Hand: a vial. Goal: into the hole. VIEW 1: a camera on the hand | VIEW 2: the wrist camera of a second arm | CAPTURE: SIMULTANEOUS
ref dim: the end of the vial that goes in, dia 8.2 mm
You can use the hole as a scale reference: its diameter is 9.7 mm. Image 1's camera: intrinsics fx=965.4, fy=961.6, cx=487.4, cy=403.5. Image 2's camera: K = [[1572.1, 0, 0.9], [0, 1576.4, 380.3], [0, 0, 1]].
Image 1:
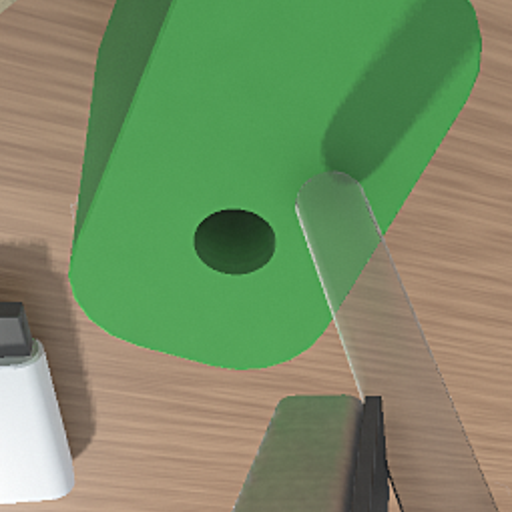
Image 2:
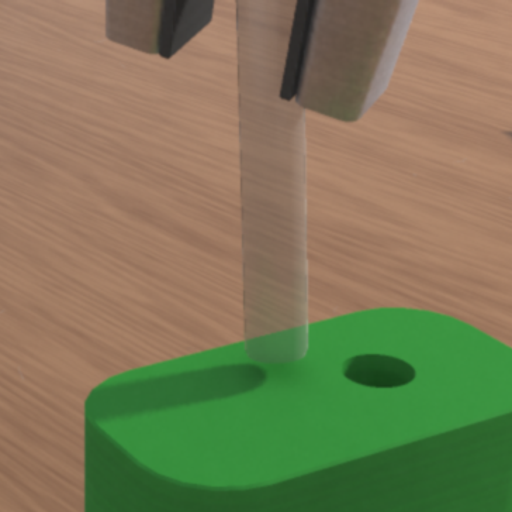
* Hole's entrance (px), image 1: (235, 242)
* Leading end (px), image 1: (328, 197)
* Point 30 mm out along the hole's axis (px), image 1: (246, 418)
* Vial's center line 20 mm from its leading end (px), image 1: (374, 315)
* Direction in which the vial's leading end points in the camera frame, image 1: [-0.33, -0.75, 0.58]
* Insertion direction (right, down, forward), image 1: [-0.22, -0.70, 0.68]
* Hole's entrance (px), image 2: (377, 370)
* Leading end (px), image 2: (276, 354)
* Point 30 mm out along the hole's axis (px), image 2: (399, 152)
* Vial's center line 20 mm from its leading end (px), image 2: (273, 204)
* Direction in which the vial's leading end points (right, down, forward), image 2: [0.07, 0.94, 0.32]
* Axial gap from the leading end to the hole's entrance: 2 mm
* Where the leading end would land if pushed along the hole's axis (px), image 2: (275, 370)
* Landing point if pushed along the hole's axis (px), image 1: (326, 186)
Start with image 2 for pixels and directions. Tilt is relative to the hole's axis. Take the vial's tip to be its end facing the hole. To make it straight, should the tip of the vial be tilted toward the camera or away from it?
The tip should be tilted 8° away from the camera.
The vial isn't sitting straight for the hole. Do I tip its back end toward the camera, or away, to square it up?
Toward
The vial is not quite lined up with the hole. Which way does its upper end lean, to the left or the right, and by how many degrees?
To the left, 5°
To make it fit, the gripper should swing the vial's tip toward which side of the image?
Left
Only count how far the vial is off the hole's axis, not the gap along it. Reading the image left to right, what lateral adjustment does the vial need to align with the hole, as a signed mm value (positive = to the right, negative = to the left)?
+13 mm
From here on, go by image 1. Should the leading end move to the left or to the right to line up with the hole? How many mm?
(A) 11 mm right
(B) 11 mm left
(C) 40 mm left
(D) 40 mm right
B
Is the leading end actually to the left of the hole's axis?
No
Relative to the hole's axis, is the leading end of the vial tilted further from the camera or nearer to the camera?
Nearer
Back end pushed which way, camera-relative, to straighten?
Toward the camera.
